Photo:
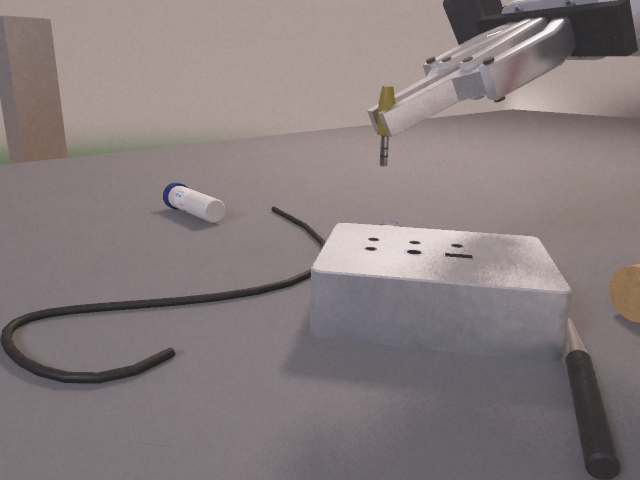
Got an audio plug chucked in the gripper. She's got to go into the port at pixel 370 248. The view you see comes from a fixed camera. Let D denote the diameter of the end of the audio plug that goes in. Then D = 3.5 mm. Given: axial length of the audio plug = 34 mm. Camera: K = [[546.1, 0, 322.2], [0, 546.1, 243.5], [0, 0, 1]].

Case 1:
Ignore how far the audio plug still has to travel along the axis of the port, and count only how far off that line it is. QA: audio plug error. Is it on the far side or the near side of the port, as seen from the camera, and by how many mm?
Near side, 8.0 mm

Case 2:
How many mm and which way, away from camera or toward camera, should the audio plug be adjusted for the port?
8.0 mm away from the camera.

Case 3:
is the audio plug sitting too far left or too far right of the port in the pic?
too far right

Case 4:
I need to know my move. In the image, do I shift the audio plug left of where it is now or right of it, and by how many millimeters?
Left of it, 3.6 mm

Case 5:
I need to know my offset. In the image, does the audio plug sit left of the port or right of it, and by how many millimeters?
Right of it, 3.6 mm
